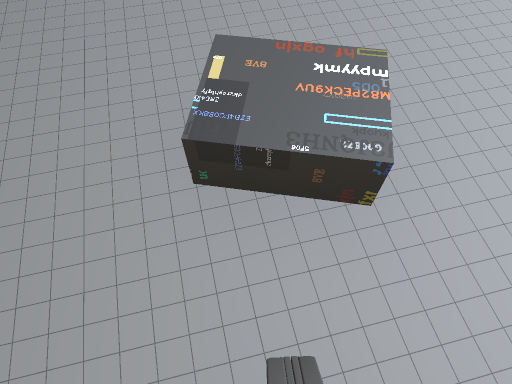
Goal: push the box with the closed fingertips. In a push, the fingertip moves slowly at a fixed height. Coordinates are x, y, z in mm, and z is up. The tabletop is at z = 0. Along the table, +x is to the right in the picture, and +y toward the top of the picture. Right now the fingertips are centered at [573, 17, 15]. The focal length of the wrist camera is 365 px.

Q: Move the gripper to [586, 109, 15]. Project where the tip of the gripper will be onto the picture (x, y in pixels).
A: [311, 118]

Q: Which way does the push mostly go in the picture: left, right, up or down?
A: up

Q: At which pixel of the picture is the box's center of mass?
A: [290, 116]

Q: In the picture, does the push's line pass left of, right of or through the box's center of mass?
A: Right of it

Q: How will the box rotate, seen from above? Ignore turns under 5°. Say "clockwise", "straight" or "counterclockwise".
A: counterclockwise
